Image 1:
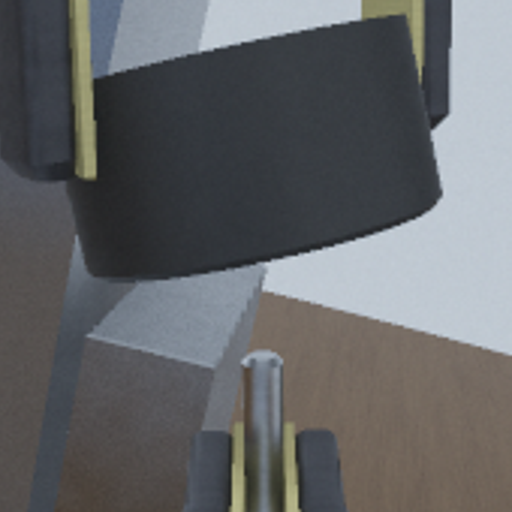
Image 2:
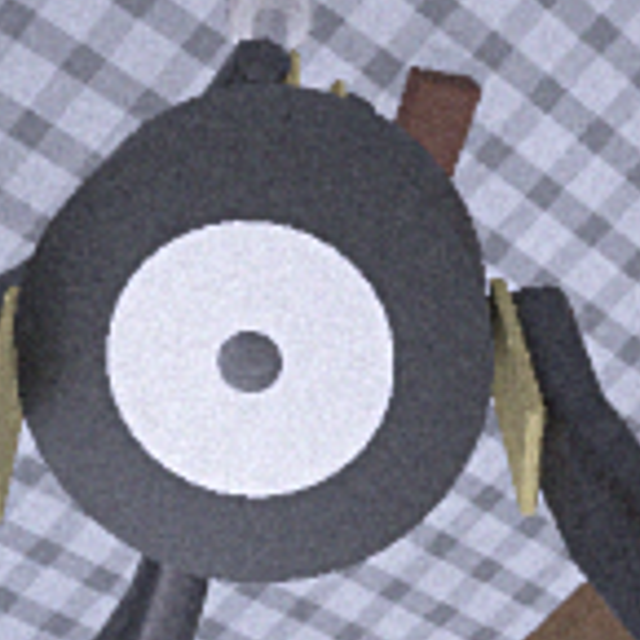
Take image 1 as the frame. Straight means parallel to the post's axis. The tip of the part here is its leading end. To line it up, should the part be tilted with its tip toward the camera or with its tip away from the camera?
Tilt it 6° with its tip away from the camera.

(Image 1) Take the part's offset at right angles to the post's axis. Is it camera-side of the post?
Yes.

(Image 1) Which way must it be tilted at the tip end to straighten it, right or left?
left
